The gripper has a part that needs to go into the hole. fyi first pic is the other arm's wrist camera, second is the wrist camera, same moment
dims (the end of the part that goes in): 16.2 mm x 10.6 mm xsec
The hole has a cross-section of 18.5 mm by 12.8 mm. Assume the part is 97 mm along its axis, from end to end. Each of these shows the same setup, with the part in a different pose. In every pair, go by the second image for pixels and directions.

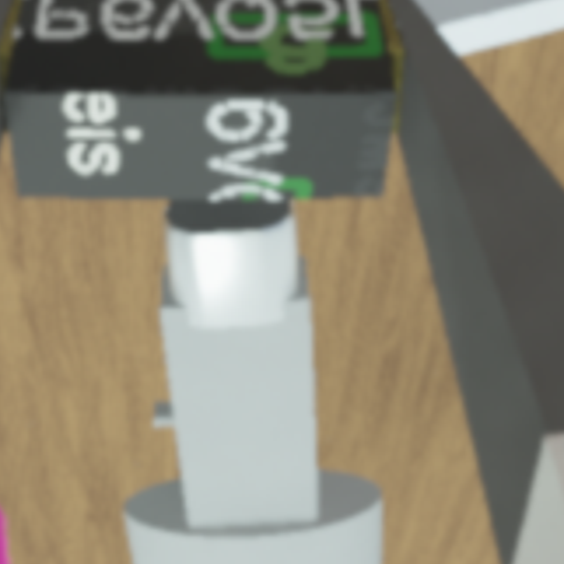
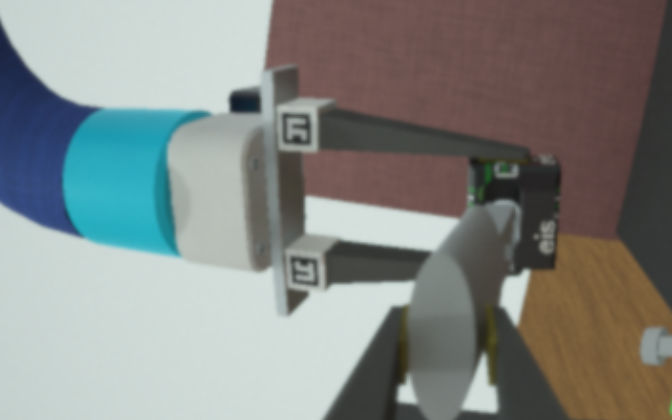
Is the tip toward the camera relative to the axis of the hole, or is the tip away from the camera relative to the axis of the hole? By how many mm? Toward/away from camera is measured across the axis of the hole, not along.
Away, 2.3 mm

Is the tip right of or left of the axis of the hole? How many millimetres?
Left, 0.7 mm

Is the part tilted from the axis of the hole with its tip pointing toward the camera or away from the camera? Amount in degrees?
Away, 7.4°

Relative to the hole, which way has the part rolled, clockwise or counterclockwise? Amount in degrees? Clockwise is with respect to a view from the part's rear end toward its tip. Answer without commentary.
0.0°
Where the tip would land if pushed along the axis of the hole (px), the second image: (501, 211)

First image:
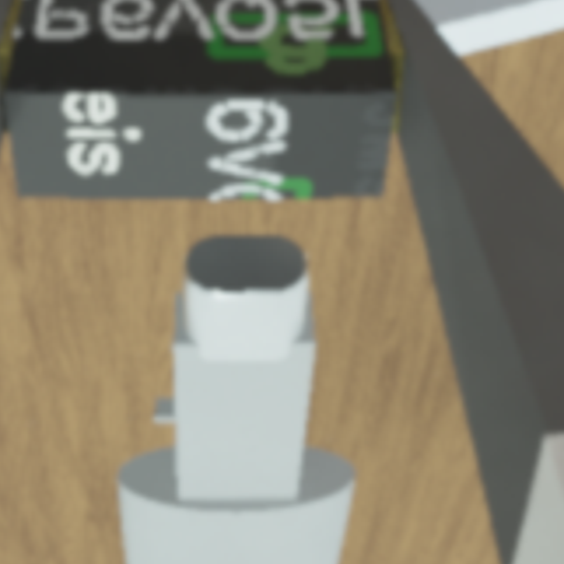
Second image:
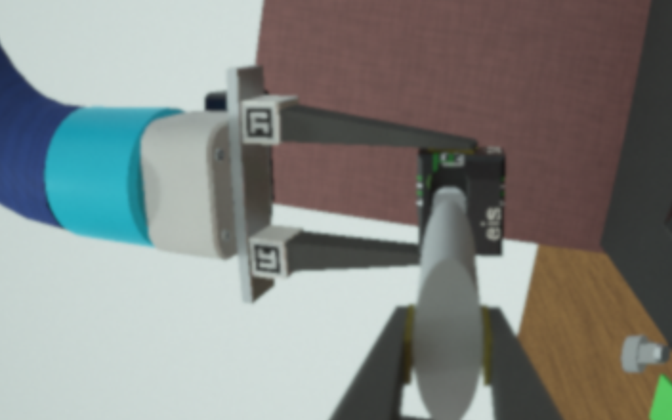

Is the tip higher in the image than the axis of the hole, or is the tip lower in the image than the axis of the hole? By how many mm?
0.0 mm

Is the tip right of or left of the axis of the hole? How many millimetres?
0.0 mm

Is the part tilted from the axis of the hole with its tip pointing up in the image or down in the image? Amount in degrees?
0.0°

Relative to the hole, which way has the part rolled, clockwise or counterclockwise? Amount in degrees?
0.0°
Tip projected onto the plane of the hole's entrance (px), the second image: (449, 192)

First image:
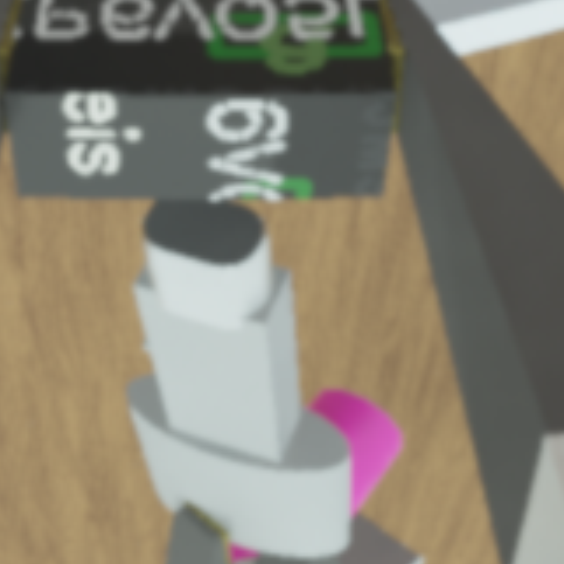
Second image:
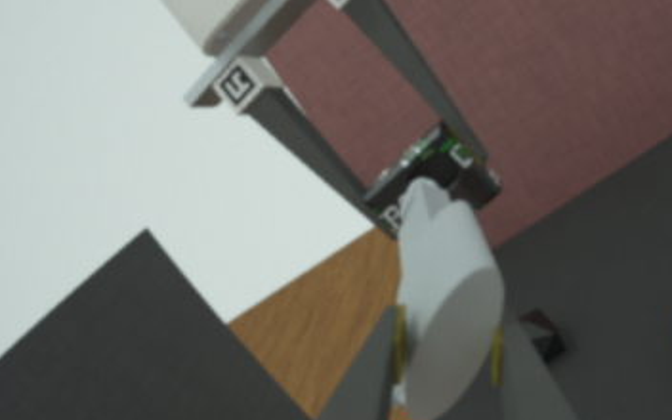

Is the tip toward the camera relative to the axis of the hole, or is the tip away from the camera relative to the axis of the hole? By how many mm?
Away, 4.6 mm

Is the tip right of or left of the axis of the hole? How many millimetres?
Left, 2.9 mm

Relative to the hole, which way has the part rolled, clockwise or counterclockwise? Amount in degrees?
Counterclockwise, 23.3°
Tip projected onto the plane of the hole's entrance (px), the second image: (423, 187)
